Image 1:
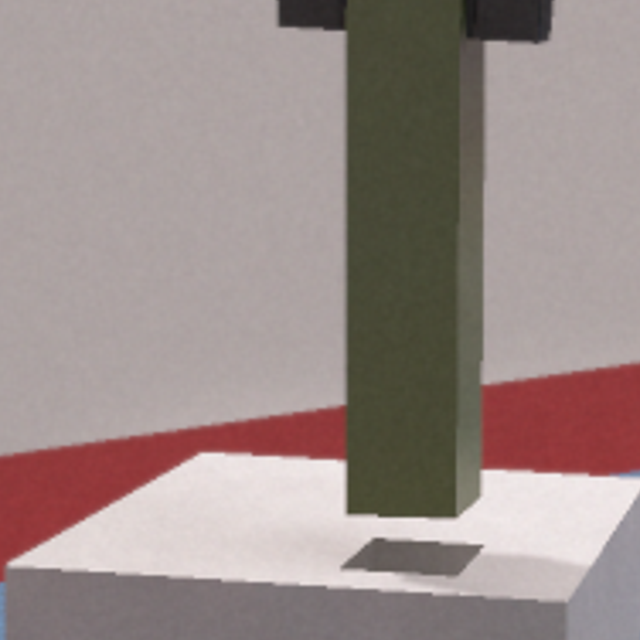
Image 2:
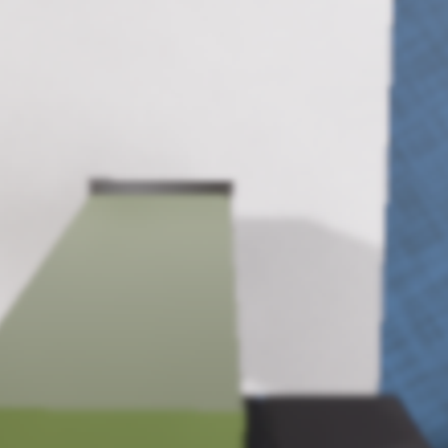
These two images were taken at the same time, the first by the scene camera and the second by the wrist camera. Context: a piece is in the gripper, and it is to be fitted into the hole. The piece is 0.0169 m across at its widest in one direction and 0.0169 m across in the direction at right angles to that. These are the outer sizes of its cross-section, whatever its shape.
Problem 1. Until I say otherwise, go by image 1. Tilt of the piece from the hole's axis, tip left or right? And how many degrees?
Right, 0.7°
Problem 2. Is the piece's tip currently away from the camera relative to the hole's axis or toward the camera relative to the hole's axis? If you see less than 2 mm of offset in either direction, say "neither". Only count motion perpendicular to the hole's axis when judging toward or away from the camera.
neither
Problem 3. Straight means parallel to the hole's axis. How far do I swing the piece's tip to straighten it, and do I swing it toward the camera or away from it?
2.9°, away from the camera
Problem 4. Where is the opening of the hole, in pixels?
(414, 556)
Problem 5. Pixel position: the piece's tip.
(414, 506)
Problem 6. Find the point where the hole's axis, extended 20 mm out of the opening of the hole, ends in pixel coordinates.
(416, 430)
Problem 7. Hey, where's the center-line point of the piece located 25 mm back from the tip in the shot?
(415, 345)
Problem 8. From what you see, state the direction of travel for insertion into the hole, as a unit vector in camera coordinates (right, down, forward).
[-0.05, 0.99, 0.14]
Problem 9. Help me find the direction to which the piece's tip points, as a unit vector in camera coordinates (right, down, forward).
[-0.02, 1.00, 0.09]
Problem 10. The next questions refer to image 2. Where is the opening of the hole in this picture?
(160, 251)
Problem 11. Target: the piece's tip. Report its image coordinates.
(159, 266)
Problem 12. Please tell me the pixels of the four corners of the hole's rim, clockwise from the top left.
(88, 177), (235, 180), (232, 323), (87, 321)
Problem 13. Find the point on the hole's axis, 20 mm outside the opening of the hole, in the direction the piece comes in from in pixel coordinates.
(157, 290)
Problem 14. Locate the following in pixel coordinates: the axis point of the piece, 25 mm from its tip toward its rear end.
(148, 311)
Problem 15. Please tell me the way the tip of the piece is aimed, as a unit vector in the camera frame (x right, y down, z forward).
[0.04, -0.08, 1.00]
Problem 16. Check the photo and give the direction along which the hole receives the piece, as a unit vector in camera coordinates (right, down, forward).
[0.02, -0.13, 0.99]
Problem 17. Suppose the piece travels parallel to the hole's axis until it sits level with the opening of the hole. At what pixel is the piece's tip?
(160, 251)
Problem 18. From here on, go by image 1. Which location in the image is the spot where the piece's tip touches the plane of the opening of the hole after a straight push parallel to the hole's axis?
(413, 556)
